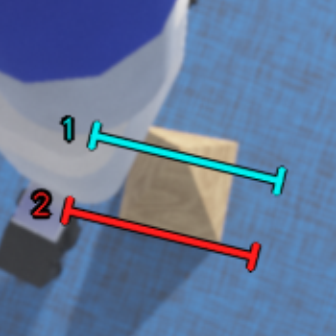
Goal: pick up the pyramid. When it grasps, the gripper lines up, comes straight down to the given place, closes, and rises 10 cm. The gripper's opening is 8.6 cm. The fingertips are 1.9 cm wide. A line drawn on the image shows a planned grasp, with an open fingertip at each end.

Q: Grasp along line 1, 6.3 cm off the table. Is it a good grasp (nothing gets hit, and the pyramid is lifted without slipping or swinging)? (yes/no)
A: yes
